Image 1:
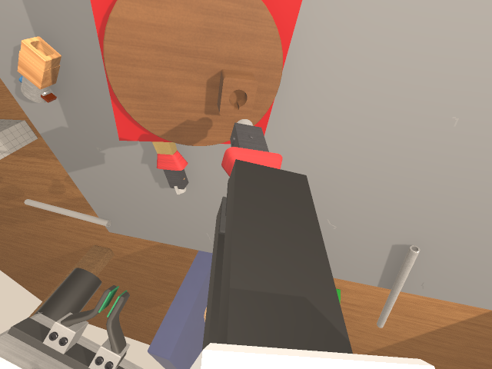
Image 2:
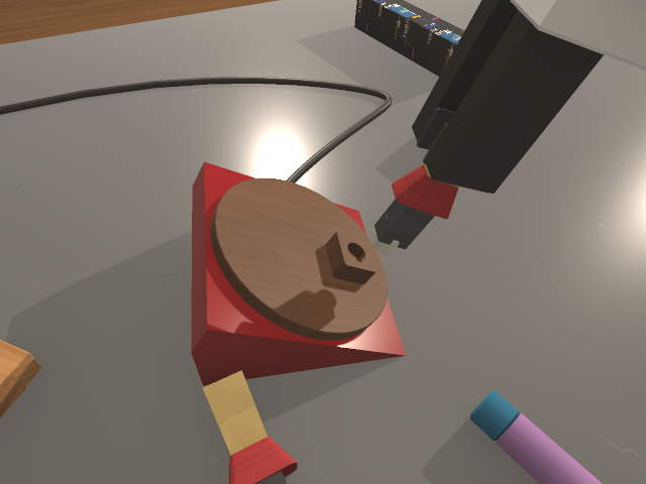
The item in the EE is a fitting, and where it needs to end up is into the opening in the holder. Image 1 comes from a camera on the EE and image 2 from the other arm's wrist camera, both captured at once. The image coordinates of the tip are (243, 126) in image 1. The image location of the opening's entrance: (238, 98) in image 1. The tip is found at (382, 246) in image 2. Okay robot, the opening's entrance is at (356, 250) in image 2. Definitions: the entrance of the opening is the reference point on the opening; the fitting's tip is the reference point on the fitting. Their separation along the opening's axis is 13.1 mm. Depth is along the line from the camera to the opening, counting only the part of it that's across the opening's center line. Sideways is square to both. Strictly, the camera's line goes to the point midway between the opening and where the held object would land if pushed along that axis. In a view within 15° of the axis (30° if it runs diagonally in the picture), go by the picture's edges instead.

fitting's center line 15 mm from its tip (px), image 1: (248, 145)
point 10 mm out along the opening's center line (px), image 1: (241, 108)
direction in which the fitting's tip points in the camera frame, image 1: [-0.13, -0.71, 0.69]
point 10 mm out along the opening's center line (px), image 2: (369, 236)
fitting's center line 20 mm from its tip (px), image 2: (410, 213)
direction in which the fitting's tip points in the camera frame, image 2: [-0.45, 0.64, 0.62]
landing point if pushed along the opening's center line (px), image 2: (364, 265)
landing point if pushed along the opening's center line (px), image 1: (239, 112)
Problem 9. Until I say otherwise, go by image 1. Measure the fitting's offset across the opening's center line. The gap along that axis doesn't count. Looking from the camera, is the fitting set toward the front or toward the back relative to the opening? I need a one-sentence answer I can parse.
It is set toward the back.
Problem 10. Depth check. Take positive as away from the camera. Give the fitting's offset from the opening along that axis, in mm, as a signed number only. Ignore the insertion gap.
+7.6
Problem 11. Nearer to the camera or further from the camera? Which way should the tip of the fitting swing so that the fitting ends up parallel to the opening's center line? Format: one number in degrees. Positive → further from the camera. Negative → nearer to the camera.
-2
